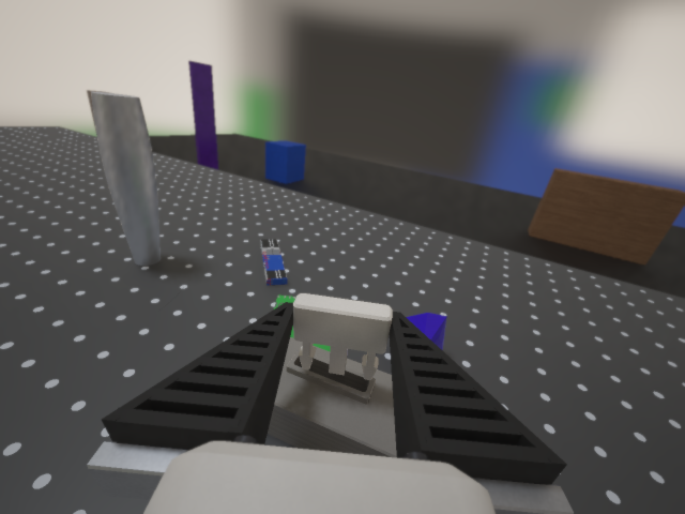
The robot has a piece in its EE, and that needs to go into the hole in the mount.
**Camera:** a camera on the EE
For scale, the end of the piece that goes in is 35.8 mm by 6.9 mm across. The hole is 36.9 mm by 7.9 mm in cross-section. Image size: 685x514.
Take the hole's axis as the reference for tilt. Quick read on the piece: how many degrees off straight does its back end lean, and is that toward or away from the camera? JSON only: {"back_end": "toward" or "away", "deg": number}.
{"back_end": "toward", "deg": 2.1}
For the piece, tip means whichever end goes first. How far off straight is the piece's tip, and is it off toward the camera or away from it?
2.1°, away from the camera
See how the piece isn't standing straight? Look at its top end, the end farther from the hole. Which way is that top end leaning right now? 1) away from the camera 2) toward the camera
2
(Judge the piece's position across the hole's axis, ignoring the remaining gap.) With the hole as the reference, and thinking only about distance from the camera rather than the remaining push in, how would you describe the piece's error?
Closer to the camera than the target
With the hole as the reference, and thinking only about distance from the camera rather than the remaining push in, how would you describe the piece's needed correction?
Further from the camera
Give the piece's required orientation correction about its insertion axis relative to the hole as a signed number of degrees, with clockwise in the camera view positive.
12.5°
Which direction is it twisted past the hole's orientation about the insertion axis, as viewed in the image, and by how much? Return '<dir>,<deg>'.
counterclockwise,12.5
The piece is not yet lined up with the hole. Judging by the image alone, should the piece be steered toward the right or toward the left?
Toward the left
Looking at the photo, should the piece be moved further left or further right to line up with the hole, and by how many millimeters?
Further left, 2.7 mm
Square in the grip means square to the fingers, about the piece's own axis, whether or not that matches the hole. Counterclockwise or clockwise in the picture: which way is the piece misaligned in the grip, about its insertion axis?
clockwise
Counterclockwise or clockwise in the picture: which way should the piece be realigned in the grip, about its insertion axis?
counterclockwise
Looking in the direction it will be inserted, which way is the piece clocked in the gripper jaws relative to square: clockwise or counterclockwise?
Clockwise
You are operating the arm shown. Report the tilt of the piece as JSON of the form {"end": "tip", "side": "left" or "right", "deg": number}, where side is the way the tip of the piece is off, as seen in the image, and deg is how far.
{"end": "tip", "side": "right", "deg": 3.0}
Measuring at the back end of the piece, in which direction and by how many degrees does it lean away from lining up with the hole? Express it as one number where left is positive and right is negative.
+3.0°
